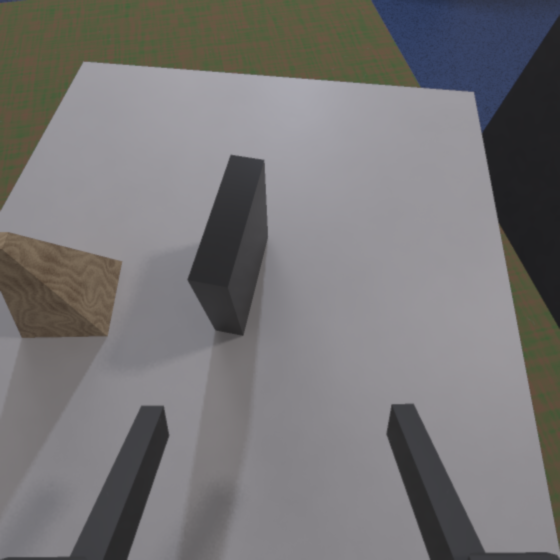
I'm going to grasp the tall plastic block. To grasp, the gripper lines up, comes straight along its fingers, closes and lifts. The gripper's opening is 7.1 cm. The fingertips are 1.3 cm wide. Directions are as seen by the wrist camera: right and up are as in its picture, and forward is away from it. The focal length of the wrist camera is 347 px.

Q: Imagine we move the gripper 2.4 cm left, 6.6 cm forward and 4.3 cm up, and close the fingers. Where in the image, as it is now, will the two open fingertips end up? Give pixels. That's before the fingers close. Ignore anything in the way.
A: (163, 282) and (301, 282)

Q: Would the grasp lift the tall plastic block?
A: Yes.

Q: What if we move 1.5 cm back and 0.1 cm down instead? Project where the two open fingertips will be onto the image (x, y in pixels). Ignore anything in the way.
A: (149, 443) and (404, 442)

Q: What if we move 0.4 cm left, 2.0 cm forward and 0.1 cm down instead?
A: (173, 399) and (360, 398)

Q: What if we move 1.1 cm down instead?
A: (167, 452) and (387, 450)

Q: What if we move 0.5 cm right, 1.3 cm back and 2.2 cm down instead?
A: (171, 514) and (421, 512)

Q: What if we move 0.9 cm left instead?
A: (139, 417) and (359, 416)

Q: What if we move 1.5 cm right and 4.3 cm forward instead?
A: (231, 379) and (390, 379)

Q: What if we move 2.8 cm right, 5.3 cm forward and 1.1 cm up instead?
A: (263, 350) and (412, 349)

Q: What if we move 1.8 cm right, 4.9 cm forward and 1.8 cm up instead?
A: (241, 337) and (394, 336)
